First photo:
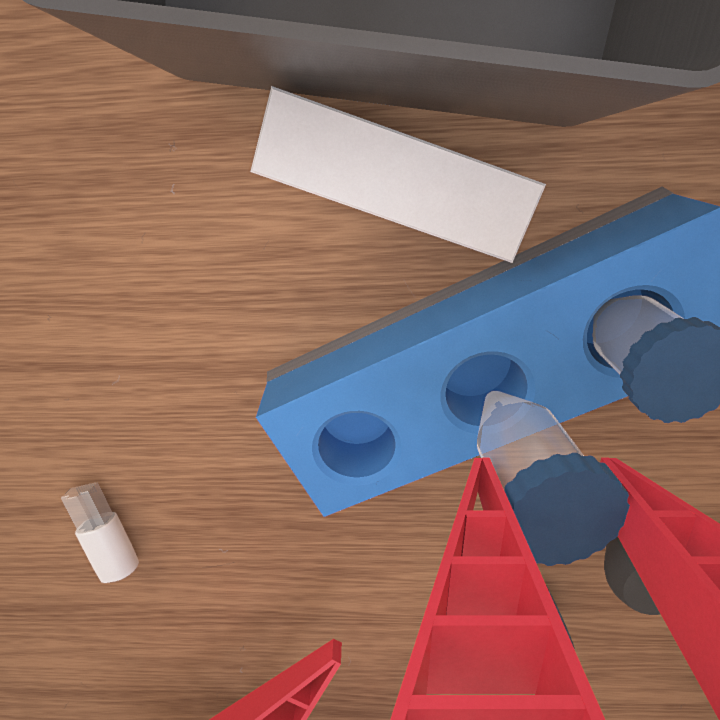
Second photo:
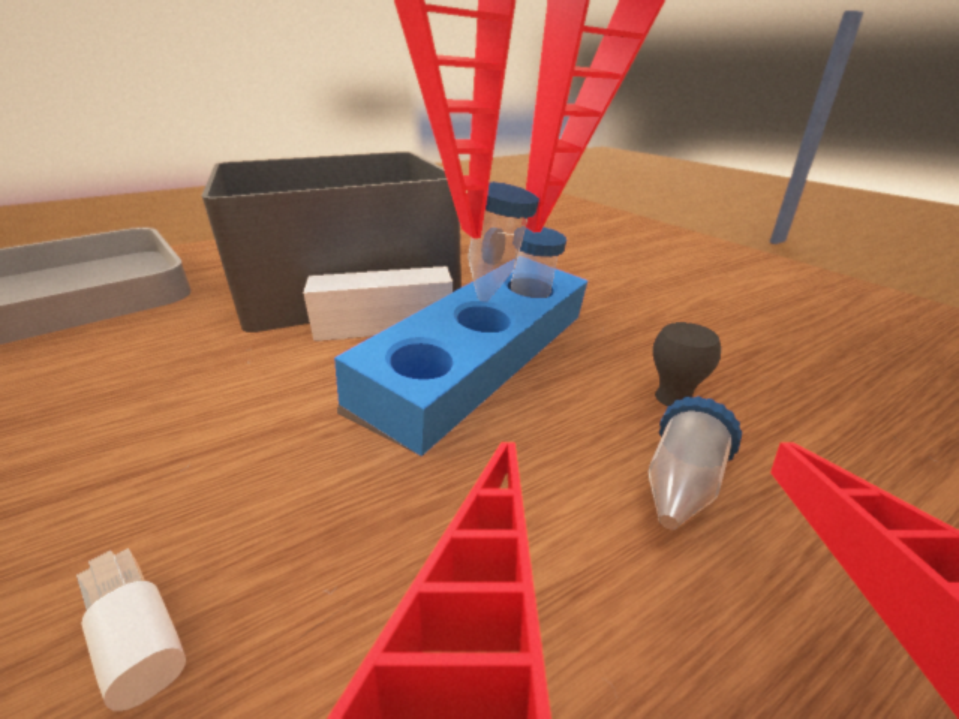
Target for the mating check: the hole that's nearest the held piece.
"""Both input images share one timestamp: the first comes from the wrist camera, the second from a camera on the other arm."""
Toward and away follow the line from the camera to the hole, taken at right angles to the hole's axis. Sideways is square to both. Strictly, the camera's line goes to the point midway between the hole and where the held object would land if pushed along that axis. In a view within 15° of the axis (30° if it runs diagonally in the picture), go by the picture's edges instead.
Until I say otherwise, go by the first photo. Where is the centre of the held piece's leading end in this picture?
[494, 398]
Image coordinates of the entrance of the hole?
[487, 394]
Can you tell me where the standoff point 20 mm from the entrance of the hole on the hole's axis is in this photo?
[504, 431]
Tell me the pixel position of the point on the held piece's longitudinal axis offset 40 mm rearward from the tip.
[551, 494]
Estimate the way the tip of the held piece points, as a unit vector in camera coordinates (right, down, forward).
[-0.08, -0.46, 0.88]
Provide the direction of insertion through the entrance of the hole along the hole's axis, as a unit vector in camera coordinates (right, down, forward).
[0.00, -0.43, 0.90]
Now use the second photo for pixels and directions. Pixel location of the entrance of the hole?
[484, 315]
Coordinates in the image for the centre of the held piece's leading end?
[483, 299]
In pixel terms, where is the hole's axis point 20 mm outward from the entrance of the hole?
[489, 275]
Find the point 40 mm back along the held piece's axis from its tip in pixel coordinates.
[502, 211]
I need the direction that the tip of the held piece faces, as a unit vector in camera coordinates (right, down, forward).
[-0.19, 0.80, 0.56]
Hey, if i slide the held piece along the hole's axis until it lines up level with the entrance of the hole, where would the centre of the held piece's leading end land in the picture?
[481, 313]
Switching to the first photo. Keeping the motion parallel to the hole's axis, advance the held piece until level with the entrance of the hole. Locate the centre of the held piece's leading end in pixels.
[488, 386]
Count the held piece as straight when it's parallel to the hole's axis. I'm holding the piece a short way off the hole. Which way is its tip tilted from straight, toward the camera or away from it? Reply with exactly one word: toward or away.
toward
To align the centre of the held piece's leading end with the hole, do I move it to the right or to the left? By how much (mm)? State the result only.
left, 1.2 mm
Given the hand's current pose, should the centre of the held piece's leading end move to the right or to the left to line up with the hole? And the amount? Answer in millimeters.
left, 1.2 mm
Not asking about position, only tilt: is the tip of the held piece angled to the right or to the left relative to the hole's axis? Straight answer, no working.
left
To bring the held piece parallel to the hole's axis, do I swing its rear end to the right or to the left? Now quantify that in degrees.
left, 3 deg
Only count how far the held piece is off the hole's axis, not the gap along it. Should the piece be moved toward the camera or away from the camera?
away from the camera
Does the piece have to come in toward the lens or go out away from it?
out
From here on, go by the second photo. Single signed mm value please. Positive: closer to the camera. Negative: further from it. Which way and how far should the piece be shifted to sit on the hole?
2.2
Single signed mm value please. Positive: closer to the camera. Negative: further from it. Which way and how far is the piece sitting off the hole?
-2.2
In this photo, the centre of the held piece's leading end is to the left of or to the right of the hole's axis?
left
